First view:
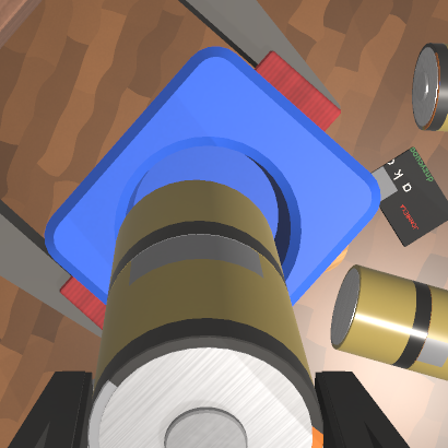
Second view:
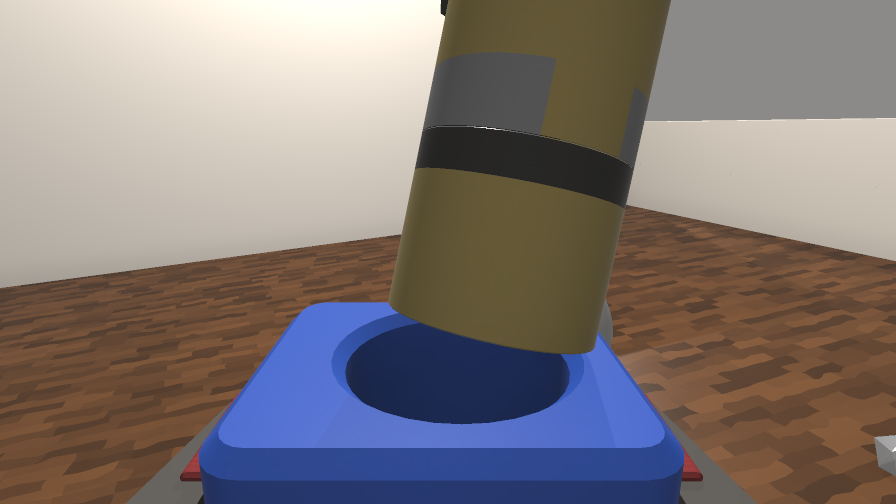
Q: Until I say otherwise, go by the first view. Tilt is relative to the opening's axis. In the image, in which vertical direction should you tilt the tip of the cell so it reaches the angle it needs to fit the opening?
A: Down
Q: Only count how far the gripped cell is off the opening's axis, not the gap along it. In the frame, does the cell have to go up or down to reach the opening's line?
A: It has to go up in the frame.
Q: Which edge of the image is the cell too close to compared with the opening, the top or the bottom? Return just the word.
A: bottom
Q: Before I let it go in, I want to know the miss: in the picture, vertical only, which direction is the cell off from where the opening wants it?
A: Down
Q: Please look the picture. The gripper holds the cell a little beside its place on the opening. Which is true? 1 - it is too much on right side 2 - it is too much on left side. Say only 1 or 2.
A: 2
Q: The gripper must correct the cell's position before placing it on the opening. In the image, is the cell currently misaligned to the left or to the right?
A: To the left
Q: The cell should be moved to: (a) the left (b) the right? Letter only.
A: b
